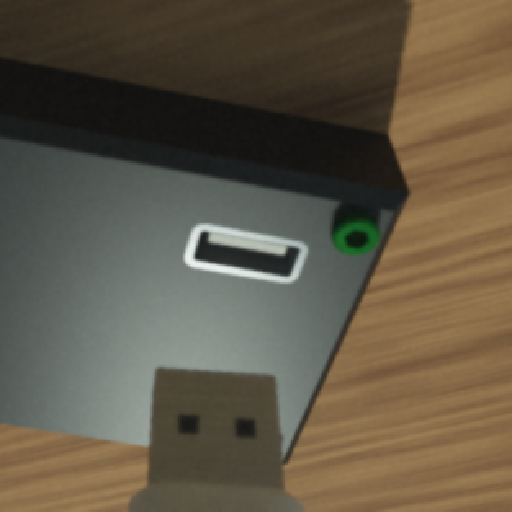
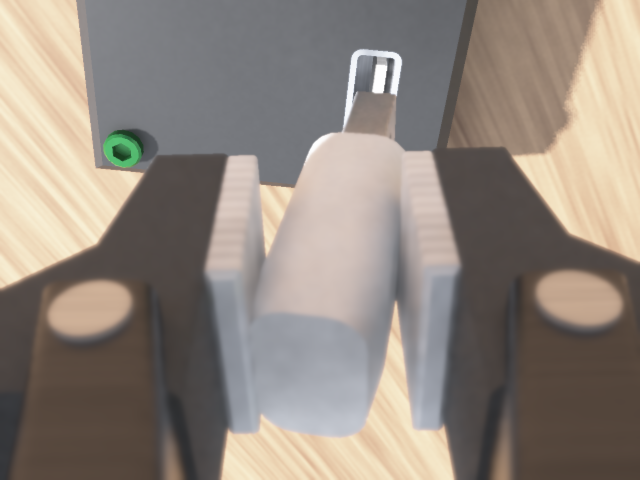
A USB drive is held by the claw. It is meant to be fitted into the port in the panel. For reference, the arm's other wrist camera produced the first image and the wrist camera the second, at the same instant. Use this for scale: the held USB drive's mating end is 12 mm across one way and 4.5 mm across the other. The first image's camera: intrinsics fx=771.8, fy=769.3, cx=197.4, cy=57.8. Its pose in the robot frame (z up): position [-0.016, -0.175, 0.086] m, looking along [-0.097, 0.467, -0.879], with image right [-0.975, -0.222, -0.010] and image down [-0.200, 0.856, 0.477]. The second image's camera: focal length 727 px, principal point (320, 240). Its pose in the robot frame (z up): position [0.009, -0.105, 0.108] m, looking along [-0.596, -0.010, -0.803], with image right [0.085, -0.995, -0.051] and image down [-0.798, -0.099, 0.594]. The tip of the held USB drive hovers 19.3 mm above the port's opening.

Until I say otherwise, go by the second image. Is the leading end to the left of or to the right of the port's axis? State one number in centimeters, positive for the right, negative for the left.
0.05

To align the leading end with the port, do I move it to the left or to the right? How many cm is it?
0.05 cm left

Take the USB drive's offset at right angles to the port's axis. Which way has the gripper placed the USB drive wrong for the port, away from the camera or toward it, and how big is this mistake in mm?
Toward the camera, 4.2 mm.

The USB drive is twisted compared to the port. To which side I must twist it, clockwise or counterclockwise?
Clockwise

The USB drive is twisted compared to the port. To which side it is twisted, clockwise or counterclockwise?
Counterclockwise

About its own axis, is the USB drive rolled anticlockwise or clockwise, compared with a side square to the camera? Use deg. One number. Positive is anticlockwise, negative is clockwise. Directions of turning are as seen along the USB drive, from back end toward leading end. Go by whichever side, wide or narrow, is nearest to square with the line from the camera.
13

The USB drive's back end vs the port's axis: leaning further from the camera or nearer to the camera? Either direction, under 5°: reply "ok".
ok

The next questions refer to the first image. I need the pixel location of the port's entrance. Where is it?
(246, 254)

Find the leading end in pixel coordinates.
(213, 381)

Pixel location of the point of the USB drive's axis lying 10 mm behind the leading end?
(214, 485)

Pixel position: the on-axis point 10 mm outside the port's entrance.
(250, 316)

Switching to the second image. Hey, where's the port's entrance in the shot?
(371, 99)

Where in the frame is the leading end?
(375, 139)

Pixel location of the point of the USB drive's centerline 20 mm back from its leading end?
(346, 243)

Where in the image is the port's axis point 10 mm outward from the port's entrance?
(371, 133)

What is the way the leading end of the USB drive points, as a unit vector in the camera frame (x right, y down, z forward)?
[0.20, -0.60, 0.78]

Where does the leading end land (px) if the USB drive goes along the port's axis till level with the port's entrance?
(374, 71)

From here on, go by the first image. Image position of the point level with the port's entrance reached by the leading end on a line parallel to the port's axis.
(212, 248)
